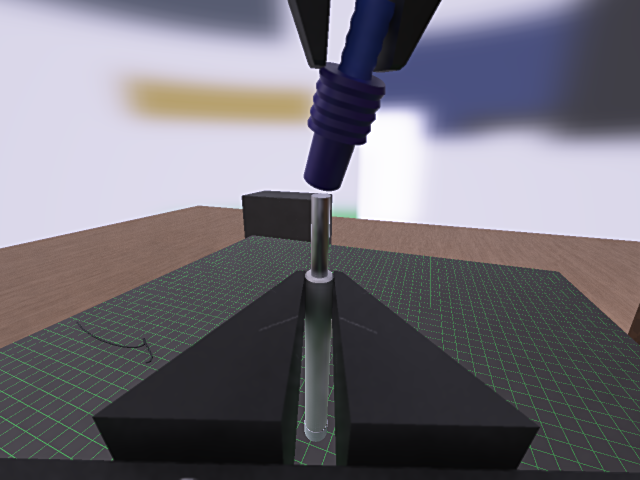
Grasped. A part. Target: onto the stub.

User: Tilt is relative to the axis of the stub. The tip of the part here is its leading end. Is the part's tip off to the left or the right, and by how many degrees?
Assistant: The left, 14°

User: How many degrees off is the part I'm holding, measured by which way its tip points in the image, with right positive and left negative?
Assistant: -14°

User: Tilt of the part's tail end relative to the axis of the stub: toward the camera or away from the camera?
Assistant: toward
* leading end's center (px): [322, 180]
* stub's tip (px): [321, 195]
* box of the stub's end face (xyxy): [311, 193, 330, 197]
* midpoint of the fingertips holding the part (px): [351, 69]
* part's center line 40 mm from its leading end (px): [371, 17]
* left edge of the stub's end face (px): [311, 195]
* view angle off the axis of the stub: 76°
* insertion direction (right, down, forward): [-0.02, 0.92, 0.39]
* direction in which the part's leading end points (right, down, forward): [-0.25, 0.72, 0.65]
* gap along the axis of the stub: 4.3 mm
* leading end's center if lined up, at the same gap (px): [321, 181]
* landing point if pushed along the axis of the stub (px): [321, 194]
